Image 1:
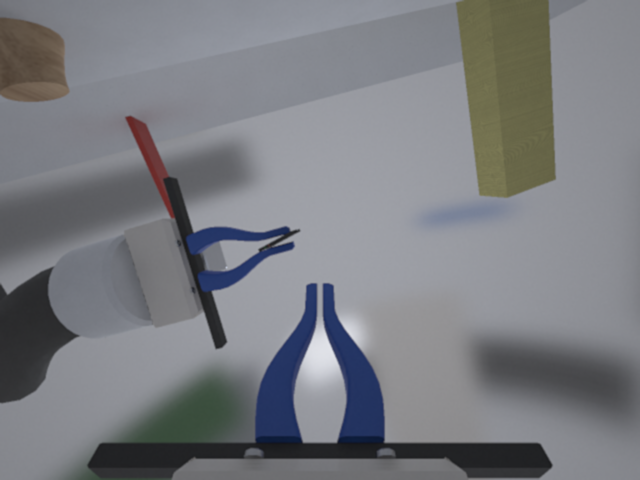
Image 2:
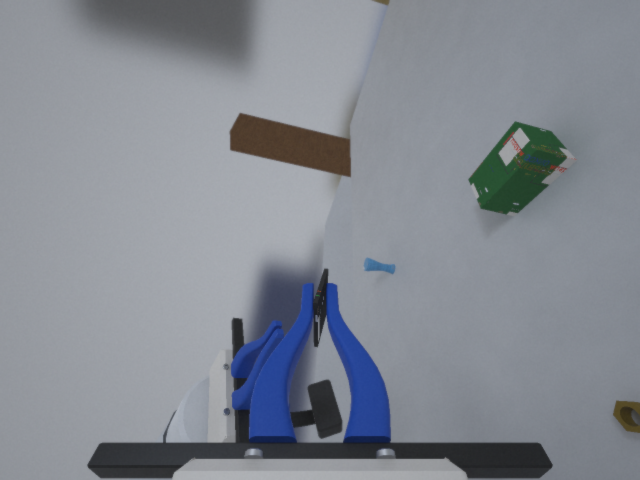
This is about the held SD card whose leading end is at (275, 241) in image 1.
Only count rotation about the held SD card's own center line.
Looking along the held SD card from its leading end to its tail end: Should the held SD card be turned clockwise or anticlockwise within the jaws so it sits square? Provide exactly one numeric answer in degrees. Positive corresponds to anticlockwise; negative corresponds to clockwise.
-13
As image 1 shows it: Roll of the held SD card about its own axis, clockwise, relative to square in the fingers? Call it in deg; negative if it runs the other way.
-13
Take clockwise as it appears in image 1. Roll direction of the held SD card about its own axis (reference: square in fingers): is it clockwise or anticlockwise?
Anticlockwise
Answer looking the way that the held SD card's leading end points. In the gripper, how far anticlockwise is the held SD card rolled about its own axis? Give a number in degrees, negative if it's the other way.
-13
